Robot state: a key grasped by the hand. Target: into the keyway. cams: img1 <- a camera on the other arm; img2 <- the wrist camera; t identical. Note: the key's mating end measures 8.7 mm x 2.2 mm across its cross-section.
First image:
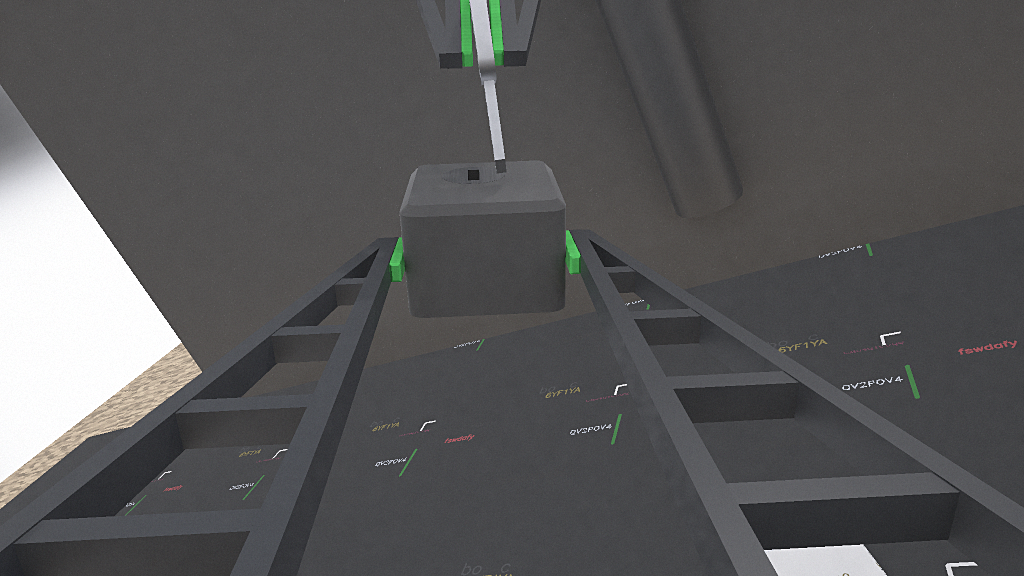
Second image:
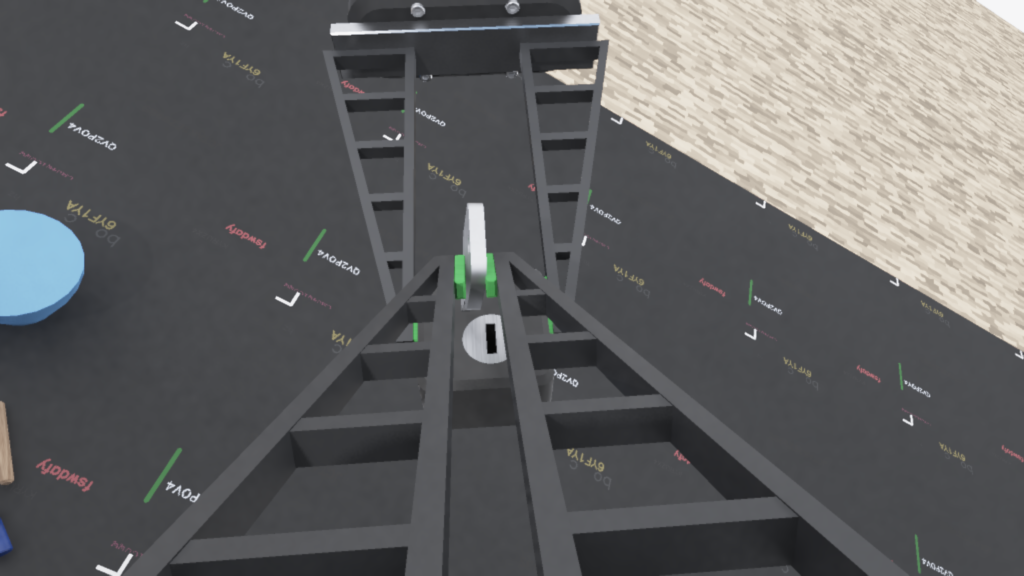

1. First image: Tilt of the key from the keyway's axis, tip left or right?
right
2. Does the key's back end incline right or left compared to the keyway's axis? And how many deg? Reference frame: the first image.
left, 6.1°
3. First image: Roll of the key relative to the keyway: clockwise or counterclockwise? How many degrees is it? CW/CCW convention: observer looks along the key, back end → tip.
counterclockwise, 0.3°
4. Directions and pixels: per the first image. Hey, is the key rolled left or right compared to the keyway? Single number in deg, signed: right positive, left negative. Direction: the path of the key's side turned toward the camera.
0.3
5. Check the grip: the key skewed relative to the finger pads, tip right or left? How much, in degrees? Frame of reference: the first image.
right, 5.9°
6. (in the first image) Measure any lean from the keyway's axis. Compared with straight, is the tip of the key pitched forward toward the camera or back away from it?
The tip is pitched forward toward the camera.
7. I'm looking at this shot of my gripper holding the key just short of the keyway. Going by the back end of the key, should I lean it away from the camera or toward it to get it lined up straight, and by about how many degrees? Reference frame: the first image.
Toward the camera, 11.8°
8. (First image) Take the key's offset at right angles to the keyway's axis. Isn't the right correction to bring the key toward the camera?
No
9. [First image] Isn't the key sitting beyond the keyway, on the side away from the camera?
No
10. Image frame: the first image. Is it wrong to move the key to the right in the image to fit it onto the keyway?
Yes
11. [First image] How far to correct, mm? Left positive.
6.3 mm
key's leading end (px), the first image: [501, 172]
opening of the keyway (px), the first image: [473, 175]
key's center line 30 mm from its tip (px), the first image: [481, 28]
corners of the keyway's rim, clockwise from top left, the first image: [468, 170], [479, 169], [479, 180], [468, 180]
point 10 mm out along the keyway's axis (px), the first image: [471, 131]
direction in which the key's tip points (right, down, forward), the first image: [0.14, 0.96, 0.22]
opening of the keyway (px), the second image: [491, 338]
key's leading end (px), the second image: [465, 307]
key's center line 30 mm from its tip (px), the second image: [474, 255]
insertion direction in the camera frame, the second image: [0.00, 0.58, 0.82]
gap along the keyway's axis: 2.5 mm
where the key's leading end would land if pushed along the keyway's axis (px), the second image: [465, 312]
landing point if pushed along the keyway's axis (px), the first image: [501, 183]
